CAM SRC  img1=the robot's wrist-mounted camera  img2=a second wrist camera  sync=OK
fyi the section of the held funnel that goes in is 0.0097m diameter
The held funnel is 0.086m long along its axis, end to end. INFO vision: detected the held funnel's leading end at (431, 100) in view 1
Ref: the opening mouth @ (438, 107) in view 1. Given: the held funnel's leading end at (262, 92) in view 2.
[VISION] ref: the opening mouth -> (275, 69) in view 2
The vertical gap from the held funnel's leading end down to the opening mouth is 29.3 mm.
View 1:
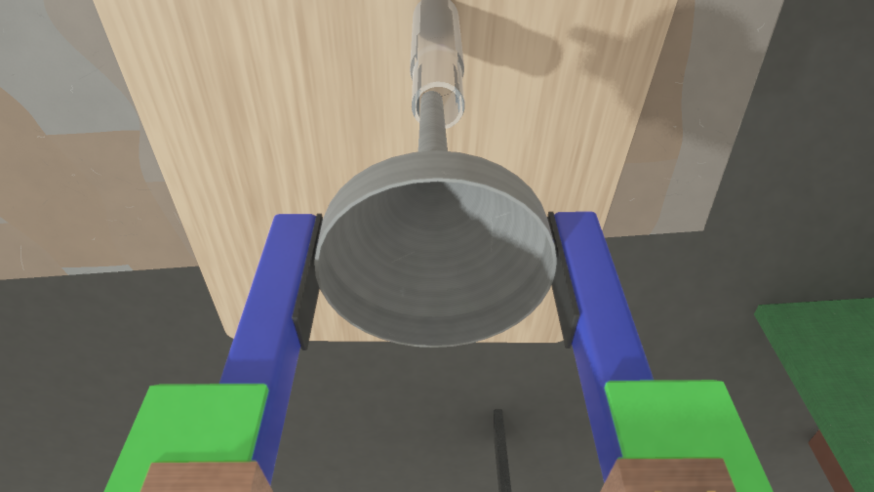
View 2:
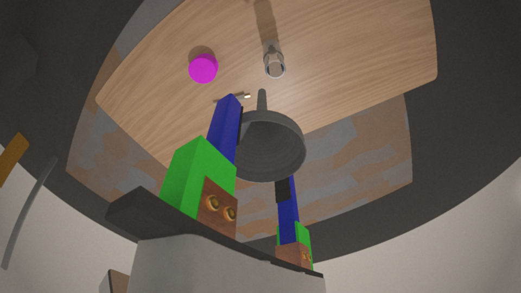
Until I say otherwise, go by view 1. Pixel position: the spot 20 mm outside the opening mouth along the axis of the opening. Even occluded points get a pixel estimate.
(438, 132)

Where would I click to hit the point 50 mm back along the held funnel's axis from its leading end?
(433, 185)

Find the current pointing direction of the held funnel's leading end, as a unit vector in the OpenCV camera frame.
[-0.02, -0.68, 0.73]

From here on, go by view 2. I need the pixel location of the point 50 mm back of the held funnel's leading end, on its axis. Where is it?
(261, 122)

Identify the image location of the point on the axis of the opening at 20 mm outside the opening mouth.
(276, 77)

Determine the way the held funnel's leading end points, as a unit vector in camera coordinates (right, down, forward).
[0.01, -0.69, 0.73]

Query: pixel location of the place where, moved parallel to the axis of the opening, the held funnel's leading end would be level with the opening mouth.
(261, 79)

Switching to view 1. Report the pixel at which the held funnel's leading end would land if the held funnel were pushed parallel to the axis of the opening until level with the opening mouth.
(431, 64)

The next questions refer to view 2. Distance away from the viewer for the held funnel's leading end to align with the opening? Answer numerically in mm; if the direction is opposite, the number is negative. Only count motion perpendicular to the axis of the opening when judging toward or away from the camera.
-11

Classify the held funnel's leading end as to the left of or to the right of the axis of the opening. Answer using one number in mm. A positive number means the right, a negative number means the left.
-16

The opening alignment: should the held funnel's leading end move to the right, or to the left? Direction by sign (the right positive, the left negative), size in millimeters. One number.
16

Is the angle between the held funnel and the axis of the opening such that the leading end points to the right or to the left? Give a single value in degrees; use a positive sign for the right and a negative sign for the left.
0

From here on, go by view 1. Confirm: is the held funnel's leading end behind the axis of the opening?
No
